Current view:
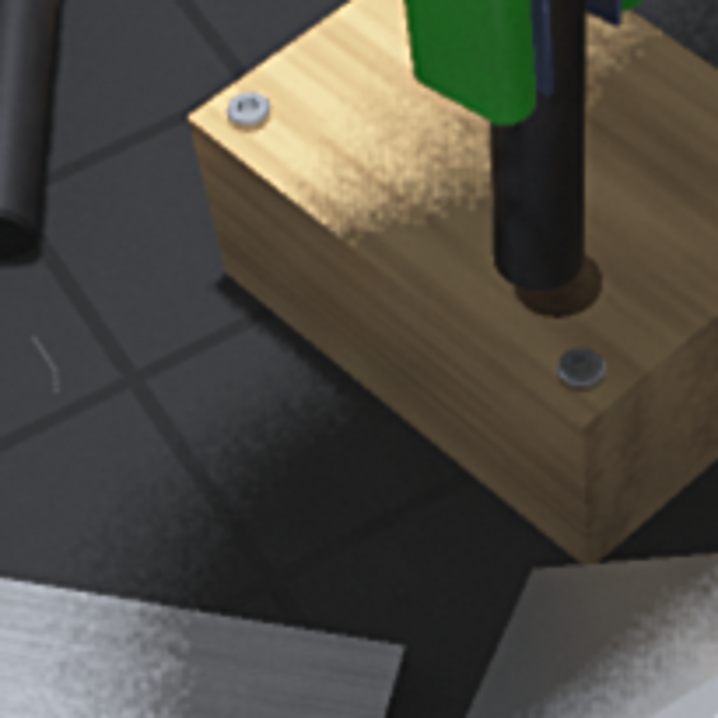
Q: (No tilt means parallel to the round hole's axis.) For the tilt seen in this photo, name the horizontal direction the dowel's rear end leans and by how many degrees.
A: Right, 2°
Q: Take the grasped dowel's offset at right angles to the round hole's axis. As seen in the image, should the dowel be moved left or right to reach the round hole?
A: Right
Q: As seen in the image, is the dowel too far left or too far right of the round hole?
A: Too far left
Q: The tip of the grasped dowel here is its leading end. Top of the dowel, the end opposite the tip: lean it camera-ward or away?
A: Camera-ward
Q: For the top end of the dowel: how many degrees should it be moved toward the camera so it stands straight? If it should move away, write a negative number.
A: +3°
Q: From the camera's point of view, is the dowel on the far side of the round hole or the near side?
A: The near side
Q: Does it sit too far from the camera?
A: No.
